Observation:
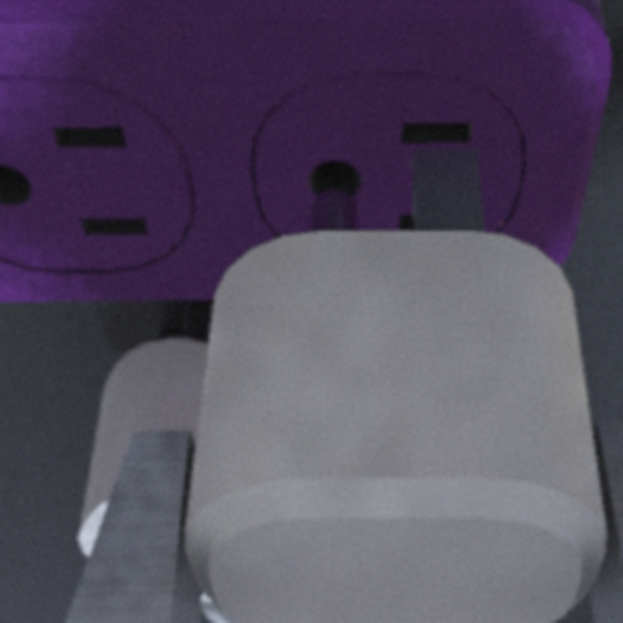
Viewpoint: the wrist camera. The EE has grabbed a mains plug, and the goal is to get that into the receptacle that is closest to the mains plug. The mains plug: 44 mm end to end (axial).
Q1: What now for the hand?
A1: Shift the mains plug 4.6 mm further from the camera. Then guide it straight in.
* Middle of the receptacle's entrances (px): (387, 180)
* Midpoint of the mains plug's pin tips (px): (391, 204)
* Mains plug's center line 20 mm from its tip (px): (392, 352)
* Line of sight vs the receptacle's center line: 41°
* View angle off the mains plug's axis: 41°
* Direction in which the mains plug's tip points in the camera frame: [0.01, -0.82, 0.57]
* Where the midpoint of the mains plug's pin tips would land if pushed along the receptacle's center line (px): (389, 147)
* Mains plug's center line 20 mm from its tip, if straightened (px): (396, 354)
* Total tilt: 1°
